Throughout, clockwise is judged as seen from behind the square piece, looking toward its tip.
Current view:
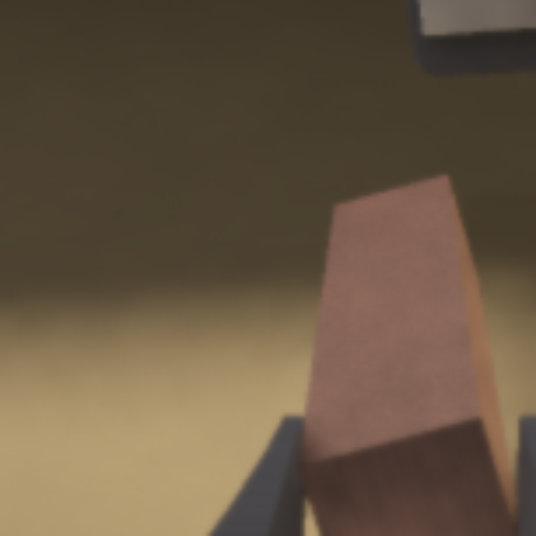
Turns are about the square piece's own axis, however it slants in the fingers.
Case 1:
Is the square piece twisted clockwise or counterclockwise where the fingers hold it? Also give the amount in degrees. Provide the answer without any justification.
Counterclockwise, 16 deg
